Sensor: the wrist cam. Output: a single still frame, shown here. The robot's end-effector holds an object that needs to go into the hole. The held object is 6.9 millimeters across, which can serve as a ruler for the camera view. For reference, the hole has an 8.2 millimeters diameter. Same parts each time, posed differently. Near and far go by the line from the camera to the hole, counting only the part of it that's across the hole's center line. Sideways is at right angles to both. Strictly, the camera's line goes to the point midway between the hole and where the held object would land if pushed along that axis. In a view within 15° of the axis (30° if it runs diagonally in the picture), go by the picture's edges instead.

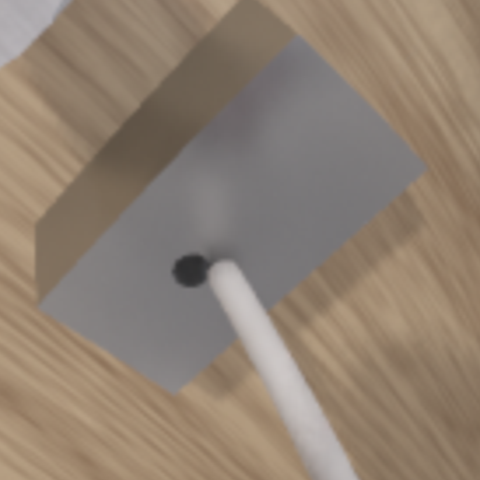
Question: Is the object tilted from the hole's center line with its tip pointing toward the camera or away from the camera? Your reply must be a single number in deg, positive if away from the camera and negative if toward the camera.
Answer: -6

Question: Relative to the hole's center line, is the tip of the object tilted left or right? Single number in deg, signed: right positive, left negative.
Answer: -7

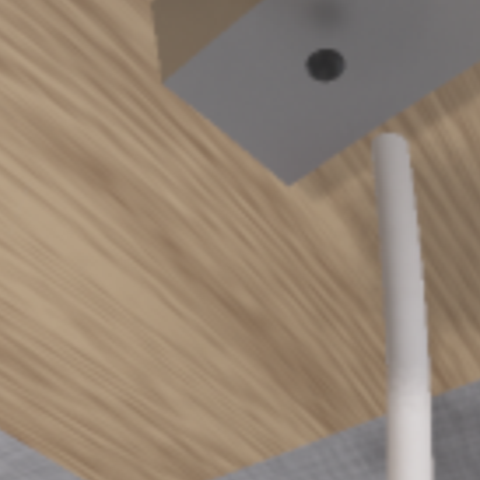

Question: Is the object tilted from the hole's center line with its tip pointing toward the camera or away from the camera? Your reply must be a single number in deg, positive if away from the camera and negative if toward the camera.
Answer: -10

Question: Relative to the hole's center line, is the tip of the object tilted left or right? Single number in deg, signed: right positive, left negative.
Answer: +12

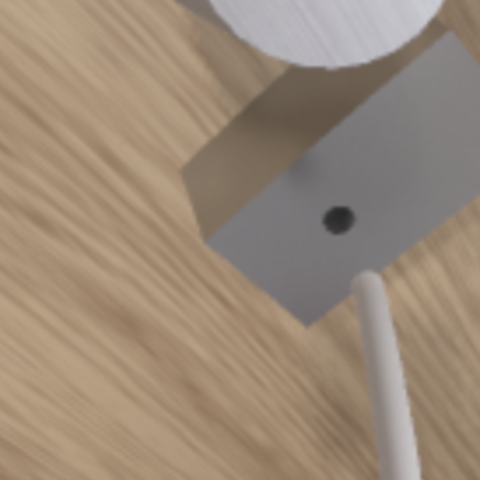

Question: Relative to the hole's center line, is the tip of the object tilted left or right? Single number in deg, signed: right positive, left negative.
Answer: +9

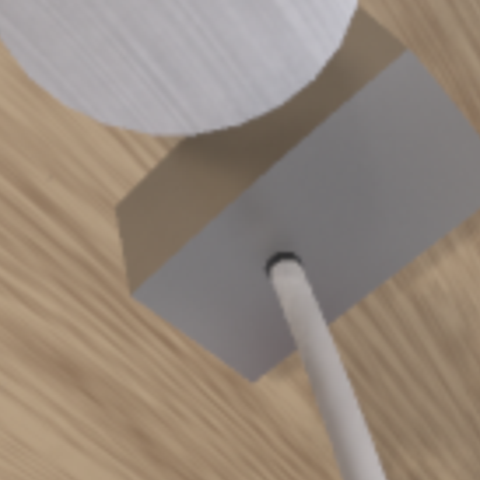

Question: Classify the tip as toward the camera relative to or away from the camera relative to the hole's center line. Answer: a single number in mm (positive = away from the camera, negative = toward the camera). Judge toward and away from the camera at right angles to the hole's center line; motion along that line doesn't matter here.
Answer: 0

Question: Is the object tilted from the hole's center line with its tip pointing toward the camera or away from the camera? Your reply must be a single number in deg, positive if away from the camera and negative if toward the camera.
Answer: 0

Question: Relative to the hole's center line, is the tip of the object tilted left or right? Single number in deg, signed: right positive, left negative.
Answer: 0

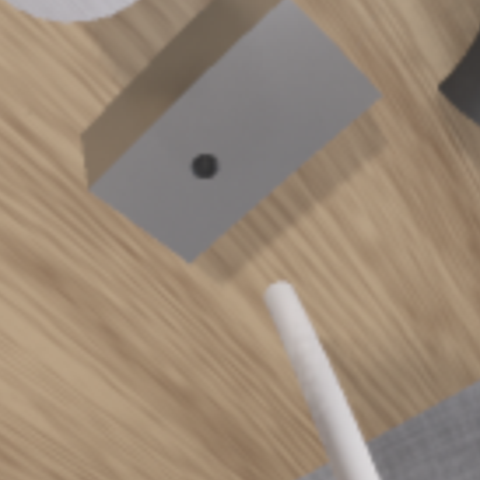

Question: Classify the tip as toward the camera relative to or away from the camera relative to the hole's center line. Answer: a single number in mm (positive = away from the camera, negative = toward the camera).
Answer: -1

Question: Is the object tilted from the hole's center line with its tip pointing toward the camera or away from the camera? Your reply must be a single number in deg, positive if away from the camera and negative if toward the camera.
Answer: +3

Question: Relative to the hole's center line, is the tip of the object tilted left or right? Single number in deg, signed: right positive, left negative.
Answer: -2

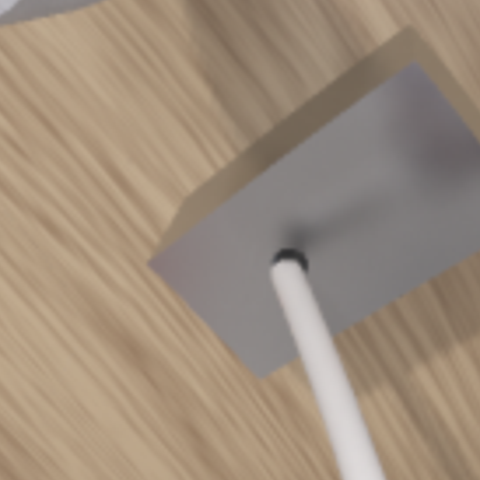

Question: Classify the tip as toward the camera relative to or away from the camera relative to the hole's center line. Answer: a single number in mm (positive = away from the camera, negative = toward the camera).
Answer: -2

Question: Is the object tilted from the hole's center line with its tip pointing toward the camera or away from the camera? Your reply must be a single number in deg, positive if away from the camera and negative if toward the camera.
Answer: -2

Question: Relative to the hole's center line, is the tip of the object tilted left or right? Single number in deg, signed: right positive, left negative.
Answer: -22

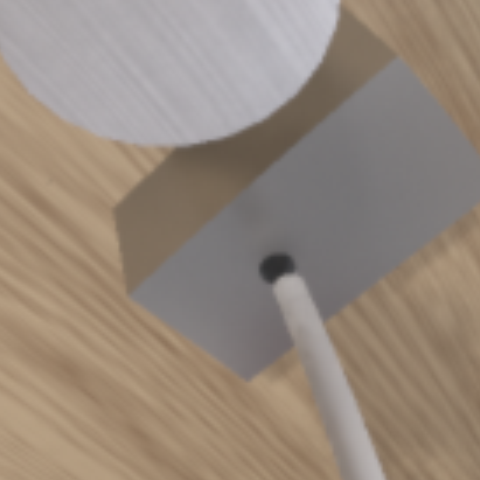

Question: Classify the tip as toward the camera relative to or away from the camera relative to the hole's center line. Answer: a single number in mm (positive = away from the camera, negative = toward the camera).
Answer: +1

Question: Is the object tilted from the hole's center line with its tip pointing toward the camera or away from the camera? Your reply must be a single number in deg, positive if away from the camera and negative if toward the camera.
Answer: +3

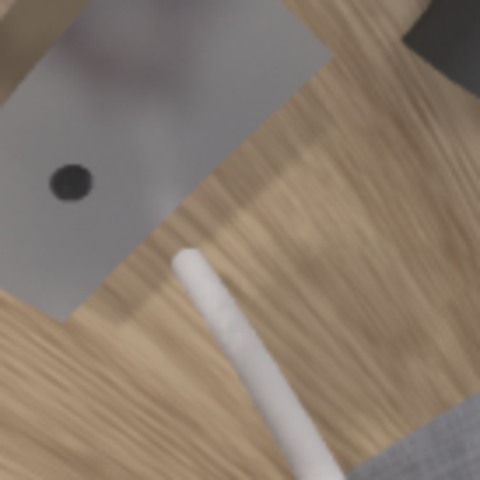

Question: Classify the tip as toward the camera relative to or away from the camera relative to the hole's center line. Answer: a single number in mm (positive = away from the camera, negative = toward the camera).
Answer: +26

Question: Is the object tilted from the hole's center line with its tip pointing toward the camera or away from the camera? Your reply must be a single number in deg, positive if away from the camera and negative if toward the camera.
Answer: -4

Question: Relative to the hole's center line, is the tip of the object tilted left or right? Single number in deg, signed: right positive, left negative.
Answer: -6
